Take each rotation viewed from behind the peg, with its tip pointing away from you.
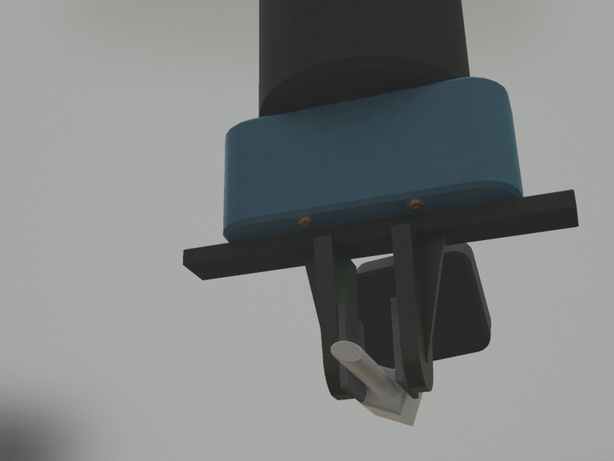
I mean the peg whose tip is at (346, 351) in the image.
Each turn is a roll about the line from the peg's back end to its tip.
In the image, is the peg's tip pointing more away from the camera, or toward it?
Toward

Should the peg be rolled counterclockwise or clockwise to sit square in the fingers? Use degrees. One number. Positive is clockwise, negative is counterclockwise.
21
